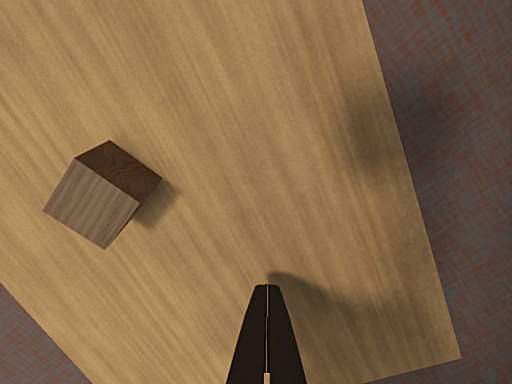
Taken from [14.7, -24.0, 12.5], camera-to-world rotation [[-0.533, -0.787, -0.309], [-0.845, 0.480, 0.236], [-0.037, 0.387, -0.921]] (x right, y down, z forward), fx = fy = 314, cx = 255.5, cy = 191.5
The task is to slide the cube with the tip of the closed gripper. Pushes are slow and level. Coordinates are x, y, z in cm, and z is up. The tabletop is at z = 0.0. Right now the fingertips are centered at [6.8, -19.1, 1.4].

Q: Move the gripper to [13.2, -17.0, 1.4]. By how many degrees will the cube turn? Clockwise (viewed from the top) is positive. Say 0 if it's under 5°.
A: -11
